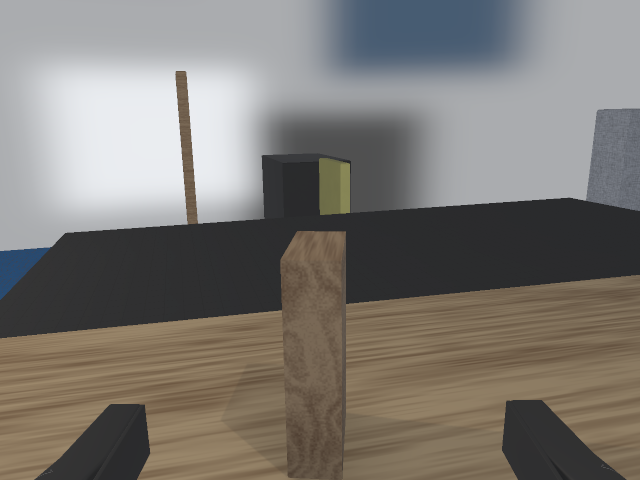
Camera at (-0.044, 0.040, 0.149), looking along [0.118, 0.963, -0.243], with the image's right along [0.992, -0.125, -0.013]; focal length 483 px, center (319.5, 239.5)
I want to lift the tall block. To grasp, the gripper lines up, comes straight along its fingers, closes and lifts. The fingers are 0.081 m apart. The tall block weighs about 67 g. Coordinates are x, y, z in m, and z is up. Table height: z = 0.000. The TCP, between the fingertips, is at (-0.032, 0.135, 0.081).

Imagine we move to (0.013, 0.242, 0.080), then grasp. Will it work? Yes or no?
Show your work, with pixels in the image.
Open fingertips: (302, 277) and (482, 275)
Their height above the table: 0.080 m
Way in: a finger hits the tall block at (299, 318).
Answer: No
